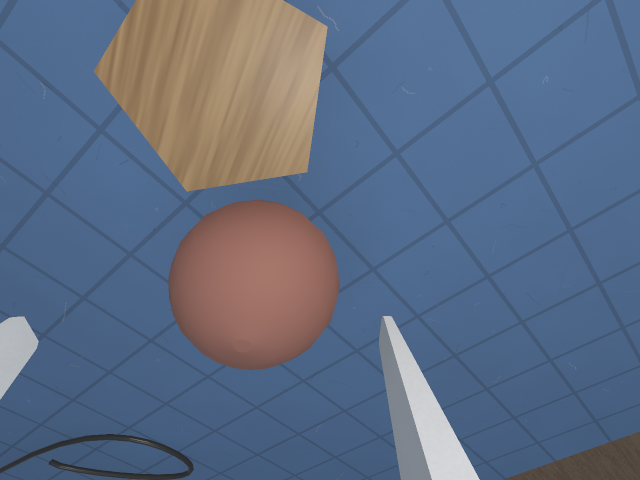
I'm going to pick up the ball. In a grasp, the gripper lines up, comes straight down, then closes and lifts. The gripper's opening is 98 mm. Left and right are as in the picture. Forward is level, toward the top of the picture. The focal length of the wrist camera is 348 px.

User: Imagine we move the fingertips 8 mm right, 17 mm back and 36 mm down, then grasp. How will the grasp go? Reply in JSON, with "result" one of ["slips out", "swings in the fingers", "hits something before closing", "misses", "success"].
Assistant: {"result": "success"}
